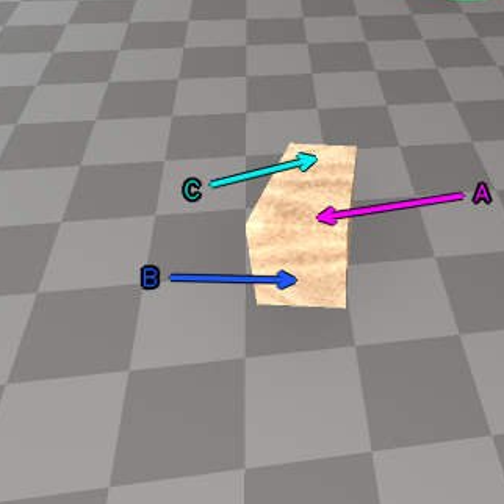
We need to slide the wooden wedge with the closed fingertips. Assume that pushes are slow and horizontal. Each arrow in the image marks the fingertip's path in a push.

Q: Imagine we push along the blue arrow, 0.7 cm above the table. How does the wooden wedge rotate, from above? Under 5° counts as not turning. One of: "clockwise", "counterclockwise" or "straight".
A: counterclockwise
